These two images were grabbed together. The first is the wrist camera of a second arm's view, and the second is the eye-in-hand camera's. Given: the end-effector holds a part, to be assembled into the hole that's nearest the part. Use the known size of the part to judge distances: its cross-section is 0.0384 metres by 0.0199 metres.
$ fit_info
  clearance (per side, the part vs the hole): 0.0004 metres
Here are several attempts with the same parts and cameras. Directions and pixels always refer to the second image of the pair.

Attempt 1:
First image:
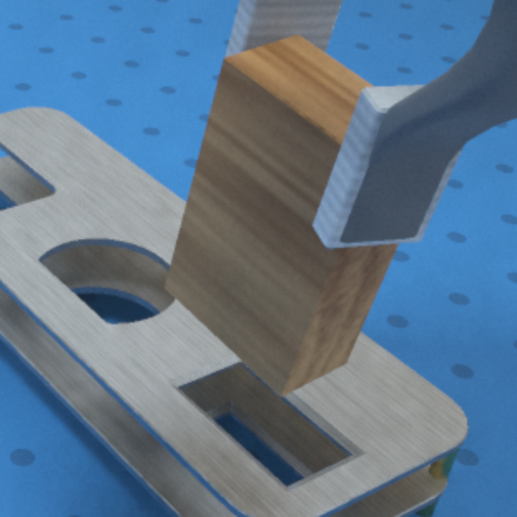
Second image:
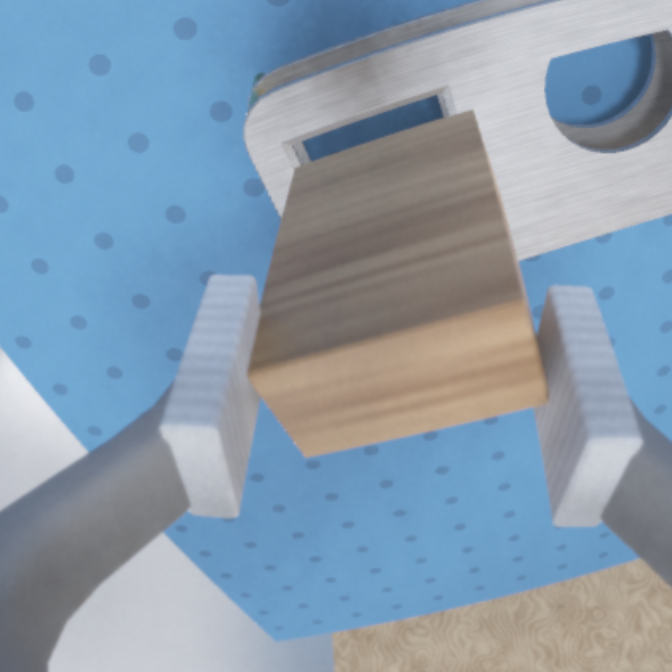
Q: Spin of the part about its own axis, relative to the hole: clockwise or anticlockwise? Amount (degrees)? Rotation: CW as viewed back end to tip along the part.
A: anticlockwise, 3 degrees

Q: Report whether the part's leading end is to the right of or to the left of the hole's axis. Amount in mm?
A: right, 3 mm

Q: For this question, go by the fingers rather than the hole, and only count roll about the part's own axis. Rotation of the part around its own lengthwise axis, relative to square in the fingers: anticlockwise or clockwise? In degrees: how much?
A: anticlockwise, 22 degrees

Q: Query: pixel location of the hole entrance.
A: (380, 155)

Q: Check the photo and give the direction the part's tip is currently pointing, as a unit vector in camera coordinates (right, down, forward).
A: [0.04, -0.69, 0.72]

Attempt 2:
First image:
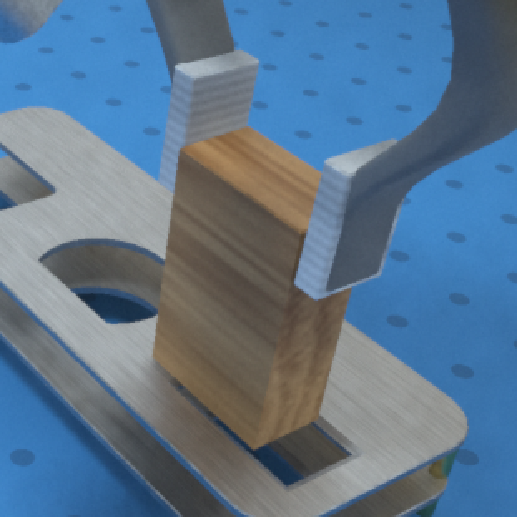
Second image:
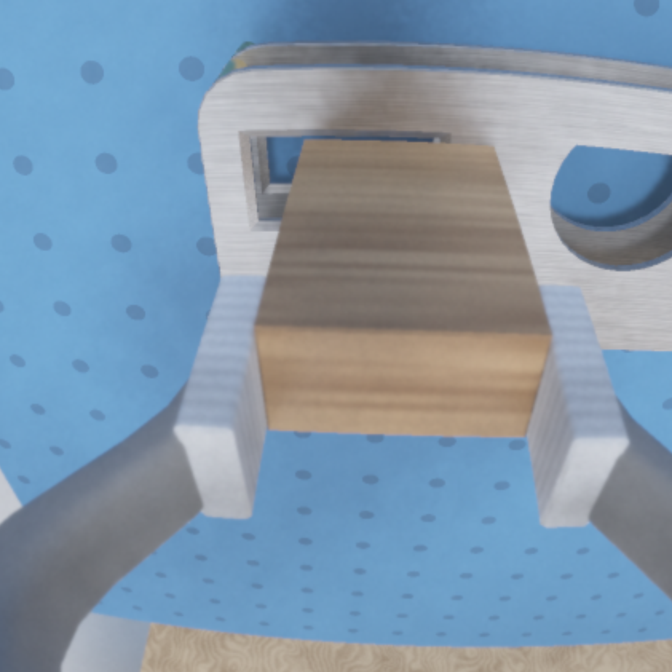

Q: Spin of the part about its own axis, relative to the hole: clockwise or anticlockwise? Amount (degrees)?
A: 0 degrees

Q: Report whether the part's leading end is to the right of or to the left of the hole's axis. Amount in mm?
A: right, 11 mm

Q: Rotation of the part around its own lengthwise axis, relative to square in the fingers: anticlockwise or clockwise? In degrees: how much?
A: 0 degrees

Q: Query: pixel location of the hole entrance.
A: (344, 182)

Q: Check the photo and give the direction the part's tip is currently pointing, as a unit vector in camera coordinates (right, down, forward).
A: [0.04, -0.67, 0.74]

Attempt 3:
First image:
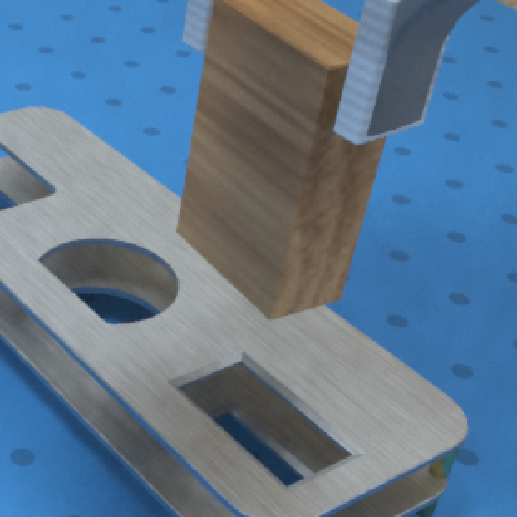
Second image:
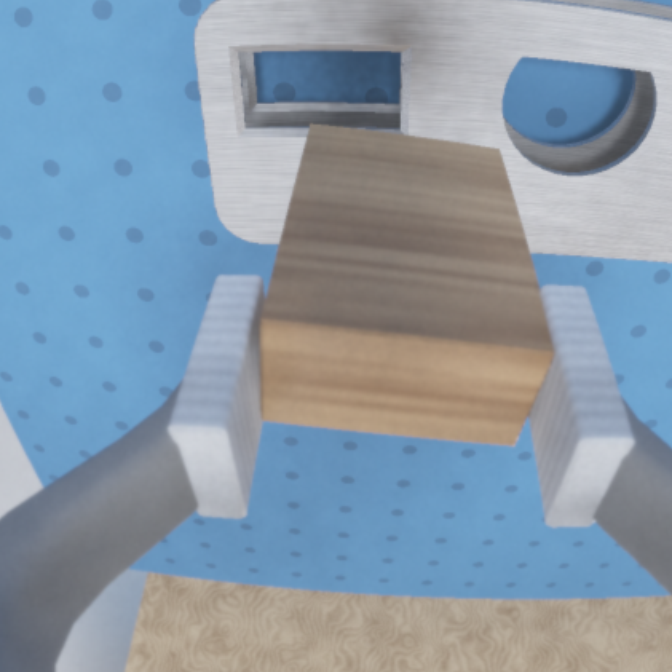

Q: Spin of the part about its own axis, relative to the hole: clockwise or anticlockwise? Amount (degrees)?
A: clockwise, 6 degrees

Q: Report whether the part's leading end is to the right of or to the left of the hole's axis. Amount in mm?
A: right, 20 mm

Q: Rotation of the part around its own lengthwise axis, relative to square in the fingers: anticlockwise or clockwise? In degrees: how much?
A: clockwise, 6 degrees

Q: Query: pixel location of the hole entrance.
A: (320, 91)

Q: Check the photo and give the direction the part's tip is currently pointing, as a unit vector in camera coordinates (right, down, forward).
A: [0.05, -0.69, 0.72]

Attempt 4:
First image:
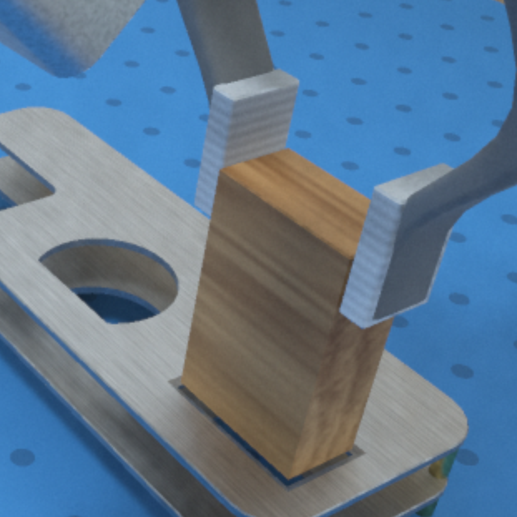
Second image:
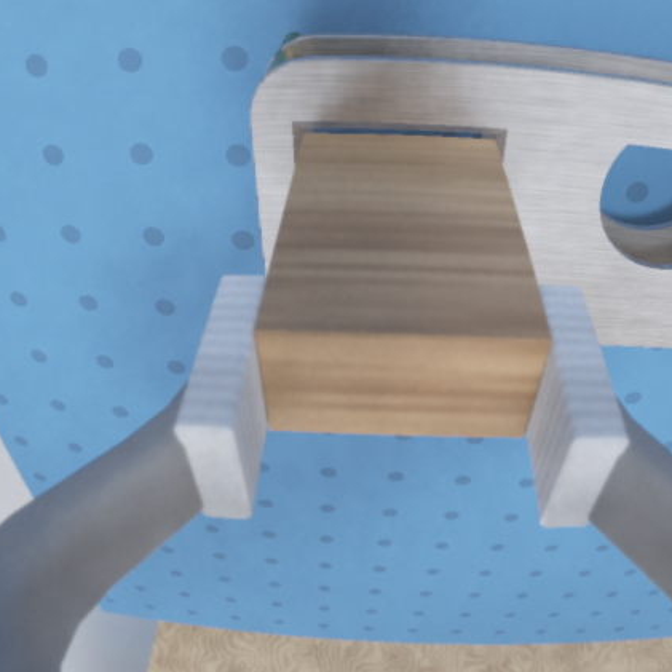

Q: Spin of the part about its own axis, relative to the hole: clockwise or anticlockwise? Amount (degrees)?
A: 0 degrees

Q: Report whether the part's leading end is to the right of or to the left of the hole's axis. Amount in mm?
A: 0 mm

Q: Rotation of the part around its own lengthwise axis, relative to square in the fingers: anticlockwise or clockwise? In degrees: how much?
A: 0 degrees

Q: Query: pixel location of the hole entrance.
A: (398, 177)

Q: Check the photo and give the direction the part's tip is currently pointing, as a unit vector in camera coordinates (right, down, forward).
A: [0.04, -0.69, 0.72]

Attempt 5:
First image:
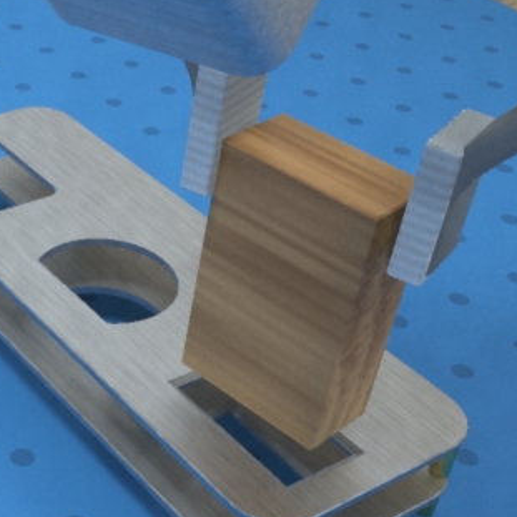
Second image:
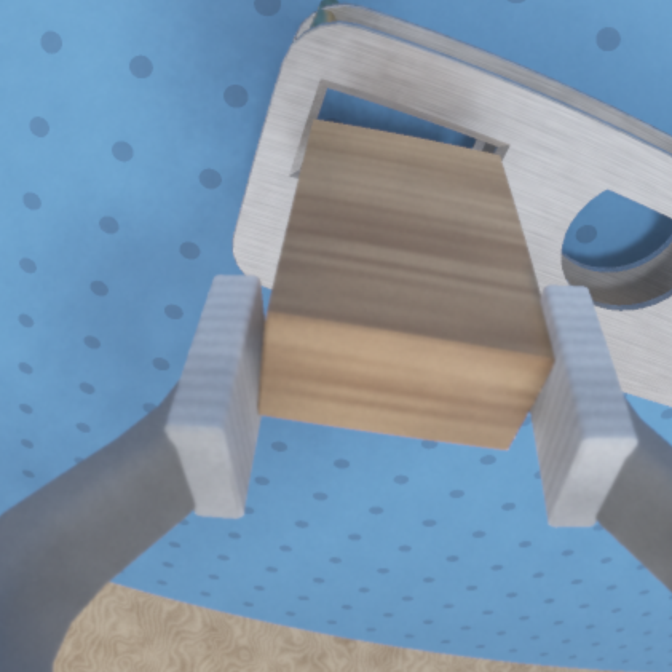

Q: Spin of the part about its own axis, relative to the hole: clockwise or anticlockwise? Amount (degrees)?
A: anticlockwise, 9 degrees

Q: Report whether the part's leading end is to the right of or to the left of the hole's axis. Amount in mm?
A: 0 mm

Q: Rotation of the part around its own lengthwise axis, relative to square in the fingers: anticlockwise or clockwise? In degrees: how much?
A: clockwise, 10 degrees

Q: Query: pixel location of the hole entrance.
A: (398, 158)

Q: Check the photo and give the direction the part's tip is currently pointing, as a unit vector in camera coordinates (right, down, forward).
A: [0.04, -0.69, 0.72]

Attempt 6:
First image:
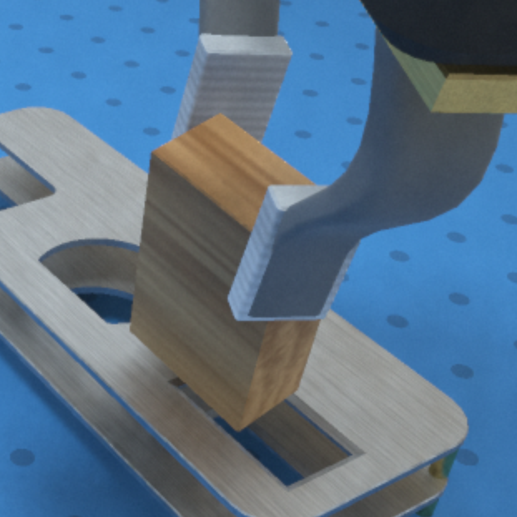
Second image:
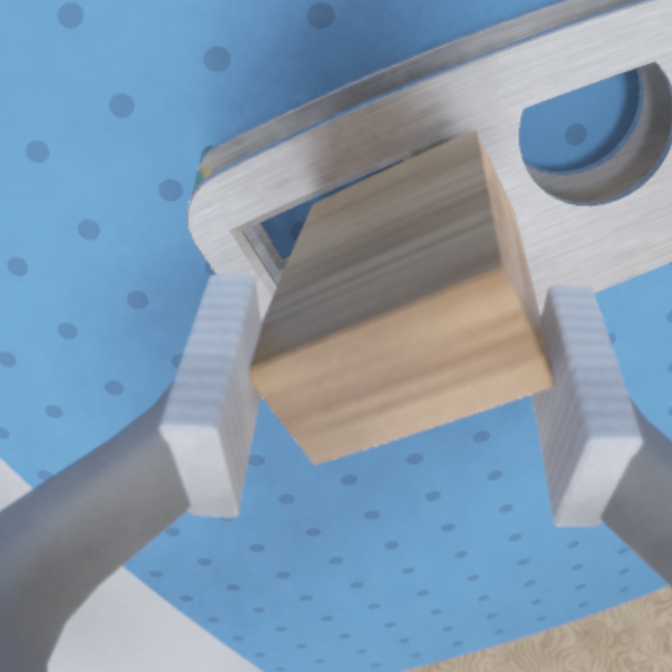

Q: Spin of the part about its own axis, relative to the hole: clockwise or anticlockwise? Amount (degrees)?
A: anticlockwise, 5 degrees

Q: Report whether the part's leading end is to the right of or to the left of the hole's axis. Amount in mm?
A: right, 17 mm

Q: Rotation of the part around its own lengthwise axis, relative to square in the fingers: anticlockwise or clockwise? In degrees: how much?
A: anticlockwise, 29 degrees

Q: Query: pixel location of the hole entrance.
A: (340, 233)

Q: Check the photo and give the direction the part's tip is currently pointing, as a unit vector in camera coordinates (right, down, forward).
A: [0.11, -0.58, 0.81]
